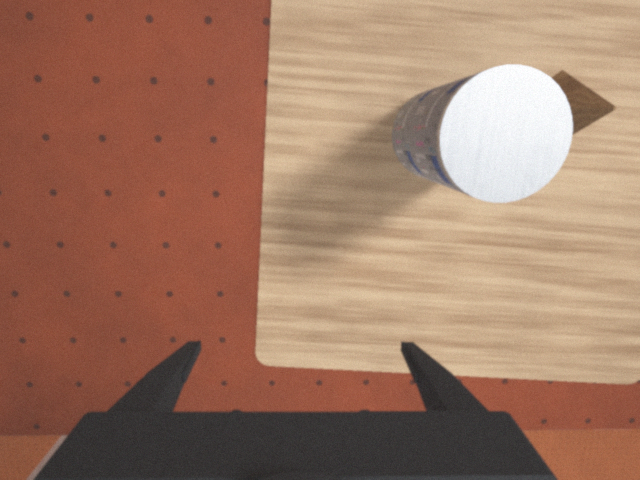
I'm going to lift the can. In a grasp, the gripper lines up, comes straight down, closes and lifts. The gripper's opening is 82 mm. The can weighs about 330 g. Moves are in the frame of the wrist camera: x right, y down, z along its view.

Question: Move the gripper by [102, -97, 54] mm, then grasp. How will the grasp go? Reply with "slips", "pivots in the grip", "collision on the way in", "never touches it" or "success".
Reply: success

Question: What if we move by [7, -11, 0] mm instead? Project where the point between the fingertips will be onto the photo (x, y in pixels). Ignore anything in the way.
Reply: [319, 317]

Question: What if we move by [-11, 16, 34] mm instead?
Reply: [282, 361]

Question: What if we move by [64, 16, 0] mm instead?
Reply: [456, 385]

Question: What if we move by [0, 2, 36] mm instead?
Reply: [304, 331]
